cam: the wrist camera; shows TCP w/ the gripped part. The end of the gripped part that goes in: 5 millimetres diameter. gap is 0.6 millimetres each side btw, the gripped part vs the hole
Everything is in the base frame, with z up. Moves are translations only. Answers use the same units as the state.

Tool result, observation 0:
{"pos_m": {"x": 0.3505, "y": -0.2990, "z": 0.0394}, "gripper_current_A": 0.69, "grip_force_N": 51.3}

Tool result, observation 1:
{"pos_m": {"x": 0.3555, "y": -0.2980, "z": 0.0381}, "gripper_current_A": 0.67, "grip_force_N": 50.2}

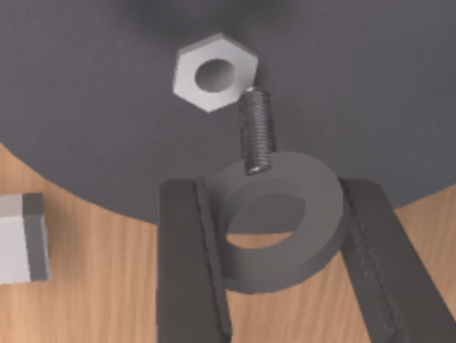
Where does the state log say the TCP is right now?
{"x": 0.3555, "y": -0.2980, "z": 0.0381}
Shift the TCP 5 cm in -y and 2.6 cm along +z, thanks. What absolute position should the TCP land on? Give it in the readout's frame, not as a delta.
{"x": 0.3555, "y": -0.3480, "z": 0.0641}
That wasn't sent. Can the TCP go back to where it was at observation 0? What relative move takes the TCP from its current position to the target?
{"x": -0.0050, "y": -0.0010, "z": 0.0013}
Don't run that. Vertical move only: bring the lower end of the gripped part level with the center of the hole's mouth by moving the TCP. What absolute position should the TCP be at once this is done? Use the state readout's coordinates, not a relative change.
{"x": 0.3555, "y": -0.2980, "z": 0.0368}
